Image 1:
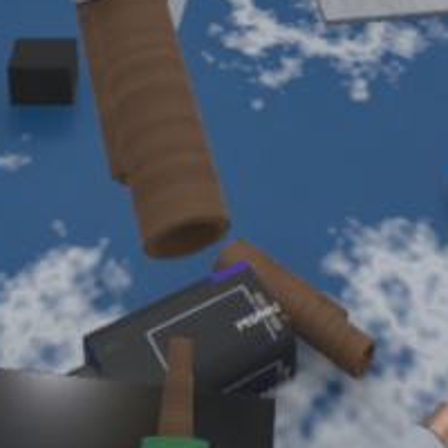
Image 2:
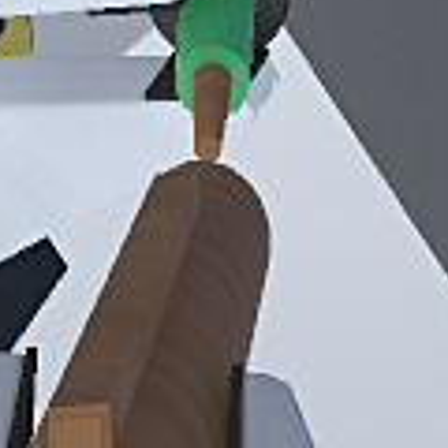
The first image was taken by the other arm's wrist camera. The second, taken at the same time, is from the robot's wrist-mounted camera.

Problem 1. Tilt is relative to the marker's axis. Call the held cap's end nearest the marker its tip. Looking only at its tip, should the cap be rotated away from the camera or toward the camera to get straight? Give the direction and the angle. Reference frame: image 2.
Toward the camera, 19°
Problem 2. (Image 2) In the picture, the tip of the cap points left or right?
right
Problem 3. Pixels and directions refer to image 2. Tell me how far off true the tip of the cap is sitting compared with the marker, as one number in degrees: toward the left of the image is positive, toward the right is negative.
-6°
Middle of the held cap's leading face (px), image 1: [187, 239]
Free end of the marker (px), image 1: [181, 339]
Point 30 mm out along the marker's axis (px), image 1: [194, 102]
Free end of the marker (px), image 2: [207, 150]
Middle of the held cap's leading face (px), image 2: [203, 238]
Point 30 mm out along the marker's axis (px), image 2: [191, 409]
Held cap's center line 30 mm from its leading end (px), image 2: [153, 387]
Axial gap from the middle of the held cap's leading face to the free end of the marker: 11.6 mm
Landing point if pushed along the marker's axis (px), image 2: [208, 151]
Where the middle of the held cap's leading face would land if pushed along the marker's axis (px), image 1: [182, 339]
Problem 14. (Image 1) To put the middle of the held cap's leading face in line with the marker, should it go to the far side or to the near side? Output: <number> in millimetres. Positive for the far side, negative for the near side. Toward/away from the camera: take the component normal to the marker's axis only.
0.0
